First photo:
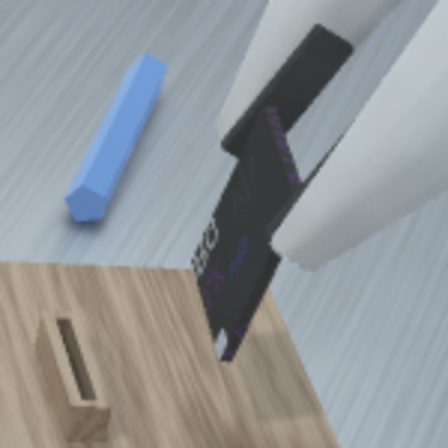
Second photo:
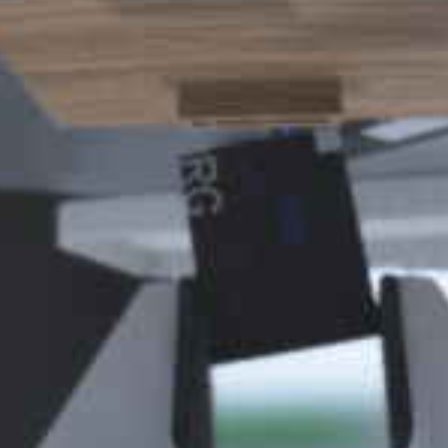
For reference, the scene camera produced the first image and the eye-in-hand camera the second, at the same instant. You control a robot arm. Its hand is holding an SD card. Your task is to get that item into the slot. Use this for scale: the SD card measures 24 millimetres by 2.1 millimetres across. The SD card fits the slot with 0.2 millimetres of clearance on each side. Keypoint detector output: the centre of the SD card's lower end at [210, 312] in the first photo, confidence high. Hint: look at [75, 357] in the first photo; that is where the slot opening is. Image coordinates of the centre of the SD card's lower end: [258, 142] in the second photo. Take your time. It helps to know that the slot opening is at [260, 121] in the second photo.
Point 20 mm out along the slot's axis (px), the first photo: [95, 248]
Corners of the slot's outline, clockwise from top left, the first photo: [54, 317], [69, 318], [97, 400], [81, 399]
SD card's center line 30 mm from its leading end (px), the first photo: [281, 163]
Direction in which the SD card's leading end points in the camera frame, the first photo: [-0.25, 0.75, 0.61]
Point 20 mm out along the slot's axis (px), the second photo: [262, 235]
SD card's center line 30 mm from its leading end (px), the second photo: [294, 337]
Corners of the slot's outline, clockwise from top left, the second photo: [189, 121], [330, 118], [329, 122], [190, 125]
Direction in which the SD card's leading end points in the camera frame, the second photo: [-0.18, -0.93, 0.32]
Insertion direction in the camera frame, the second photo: [-0.03, -0.98, 0.17]
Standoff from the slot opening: 9.3 mm
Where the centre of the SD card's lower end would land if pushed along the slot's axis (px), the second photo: [257, 83]
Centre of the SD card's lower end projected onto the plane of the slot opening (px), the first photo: [199, 362]

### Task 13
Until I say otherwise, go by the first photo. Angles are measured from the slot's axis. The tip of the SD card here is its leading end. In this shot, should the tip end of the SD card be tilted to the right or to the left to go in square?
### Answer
It should be tilted to the right.

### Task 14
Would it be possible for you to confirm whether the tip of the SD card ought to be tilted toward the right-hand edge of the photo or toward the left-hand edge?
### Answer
It ought to be tilted toward the right-hand edge.

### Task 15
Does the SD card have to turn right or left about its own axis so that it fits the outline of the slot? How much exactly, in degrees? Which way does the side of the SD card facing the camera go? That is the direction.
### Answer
Left, 0.9 degrees

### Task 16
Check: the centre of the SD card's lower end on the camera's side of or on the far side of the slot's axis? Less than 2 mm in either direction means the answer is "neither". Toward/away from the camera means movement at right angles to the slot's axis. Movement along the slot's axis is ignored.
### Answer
Far side

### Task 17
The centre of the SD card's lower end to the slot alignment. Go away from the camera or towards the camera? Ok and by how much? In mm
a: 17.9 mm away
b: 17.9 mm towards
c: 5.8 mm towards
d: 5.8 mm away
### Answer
c

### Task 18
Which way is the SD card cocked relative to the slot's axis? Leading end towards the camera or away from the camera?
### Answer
Away

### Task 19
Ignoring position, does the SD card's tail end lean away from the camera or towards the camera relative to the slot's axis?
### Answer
Towards
